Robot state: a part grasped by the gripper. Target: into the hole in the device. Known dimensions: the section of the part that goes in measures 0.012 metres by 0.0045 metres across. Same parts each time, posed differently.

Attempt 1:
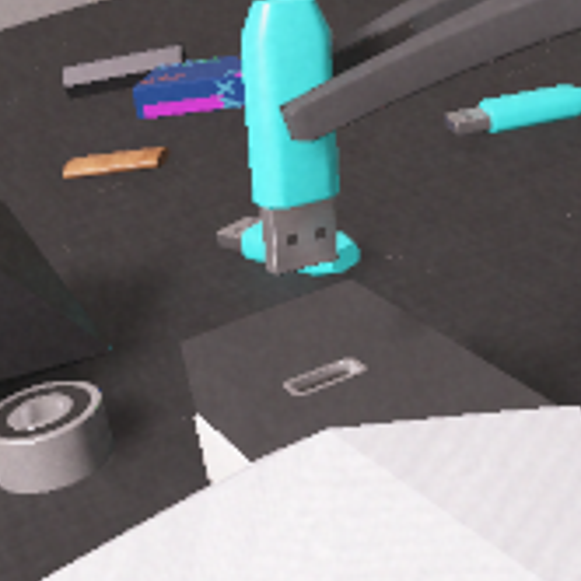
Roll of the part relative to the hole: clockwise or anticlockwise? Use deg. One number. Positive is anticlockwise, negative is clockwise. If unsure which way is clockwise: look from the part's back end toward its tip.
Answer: 1

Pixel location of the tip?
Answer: [302, 265]

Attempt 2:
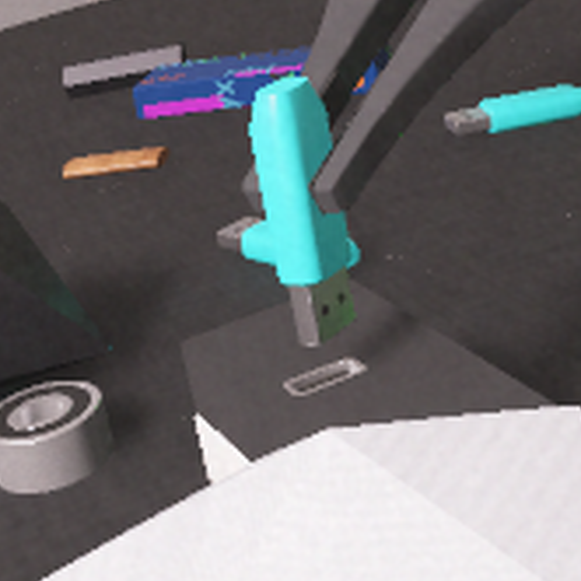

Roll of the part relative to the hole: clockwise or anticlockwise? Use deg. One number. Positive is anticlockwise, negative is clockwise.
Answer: 30

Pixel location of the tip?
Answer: [328, 332]

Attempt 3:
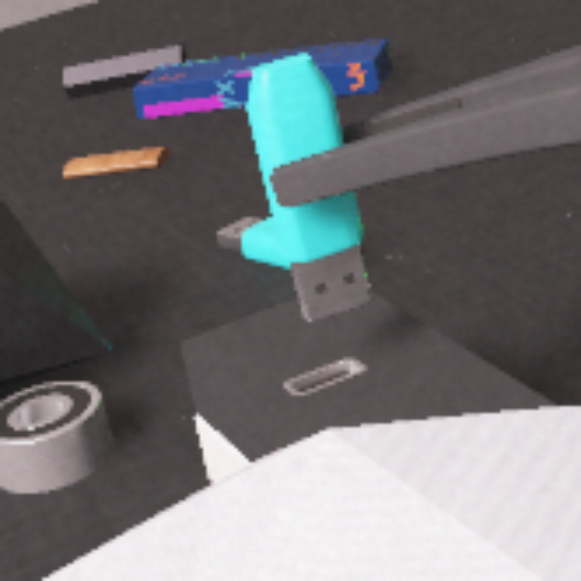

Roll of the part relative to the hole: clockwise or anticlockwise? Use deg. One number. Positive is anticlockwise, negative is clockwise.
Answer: -8

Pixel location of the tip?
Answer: [337, 309]

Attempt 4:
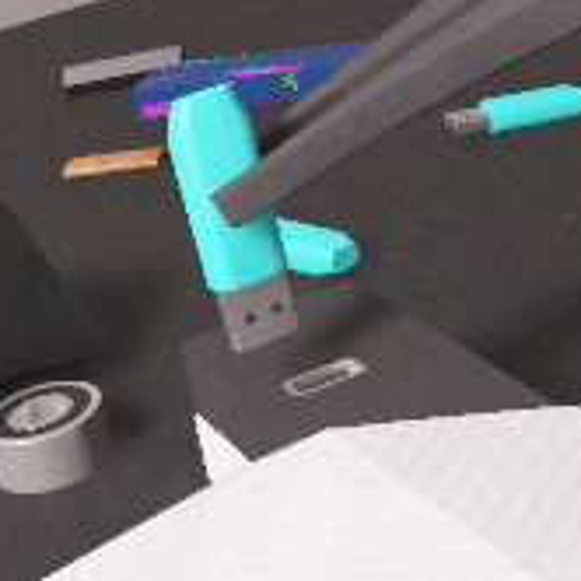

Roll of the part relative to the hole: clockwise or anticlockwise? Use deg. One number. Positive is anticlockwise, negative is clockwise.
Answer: 0

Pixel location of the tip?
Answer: [267, 340]

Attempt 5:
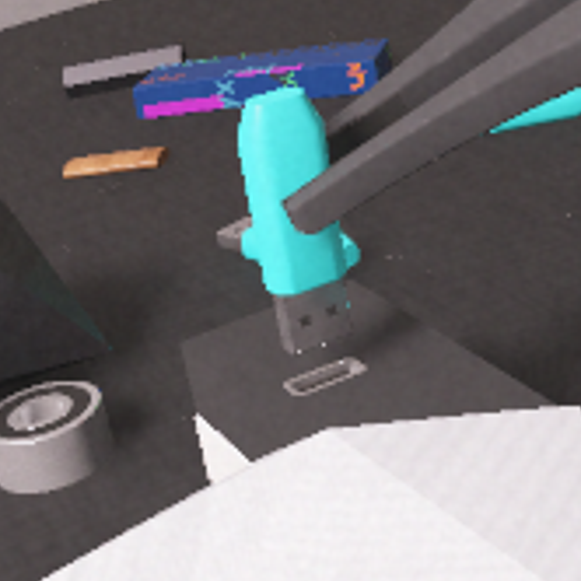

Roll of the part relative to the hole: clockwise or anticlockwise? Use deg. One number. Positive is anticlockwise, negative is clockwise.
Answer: 0

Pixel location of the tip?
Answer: [318, 341]

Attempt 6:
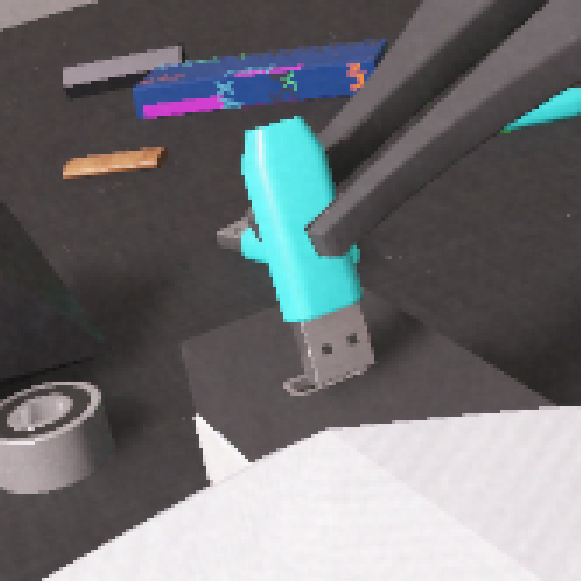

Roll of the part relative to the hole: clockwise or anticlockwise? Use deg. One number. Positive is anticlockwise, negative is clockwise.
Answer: 4

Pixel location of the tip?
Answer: [342, 373]

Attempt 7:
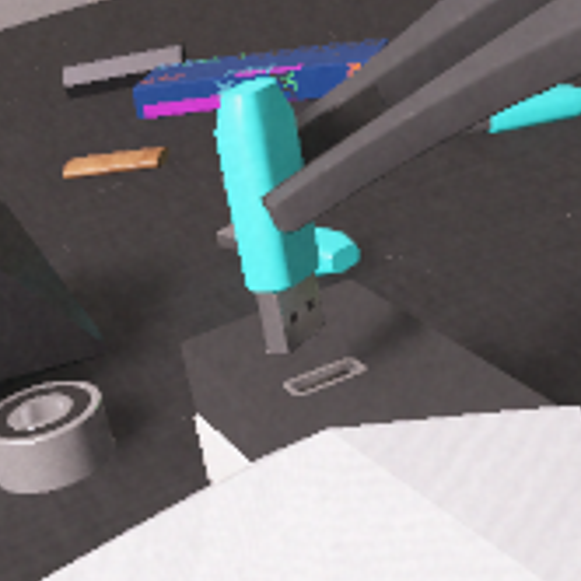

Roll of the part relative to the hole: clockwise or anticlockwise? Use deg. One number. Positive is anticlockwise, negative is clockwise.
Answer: 31

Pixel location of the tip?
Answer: [297, 339]

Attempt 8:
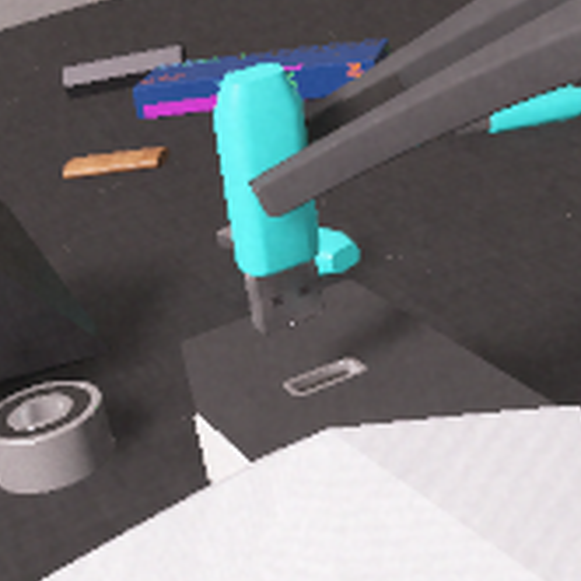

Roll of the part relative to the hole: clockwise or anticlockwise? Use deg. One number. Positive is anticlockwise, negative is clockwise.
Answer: 1

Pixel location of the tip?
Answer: [289, 319]
